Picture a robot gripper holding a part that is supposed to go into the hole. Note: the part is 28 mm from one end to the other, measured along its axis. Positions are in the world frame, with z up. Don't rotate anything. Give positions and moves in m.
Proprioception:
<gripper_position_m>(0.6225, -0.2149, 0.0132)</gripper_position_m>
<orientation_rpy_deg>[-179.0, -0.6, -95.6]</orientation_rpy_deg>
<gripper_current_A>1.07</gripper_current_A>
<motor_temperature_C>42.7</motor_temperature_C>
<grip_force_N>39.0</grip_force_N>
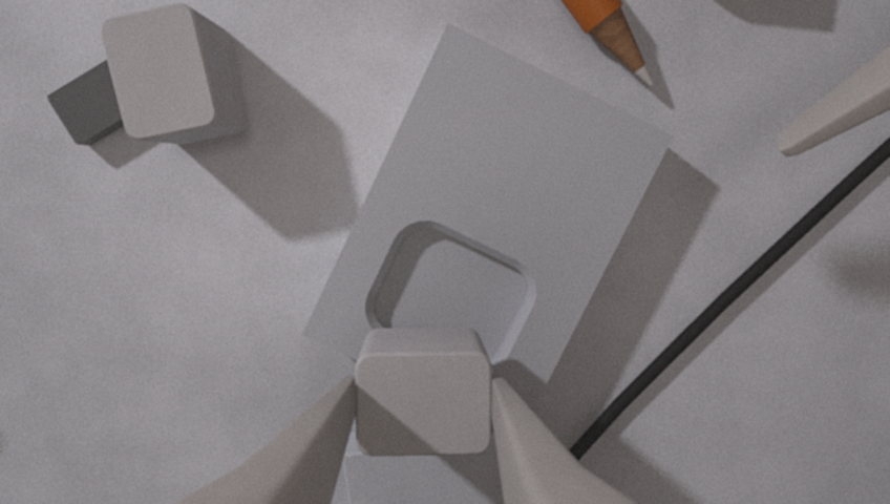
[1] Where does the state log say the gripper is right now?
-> (0.6225, -0.2149, 0.0132)
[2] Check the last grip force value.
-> 39.0 N
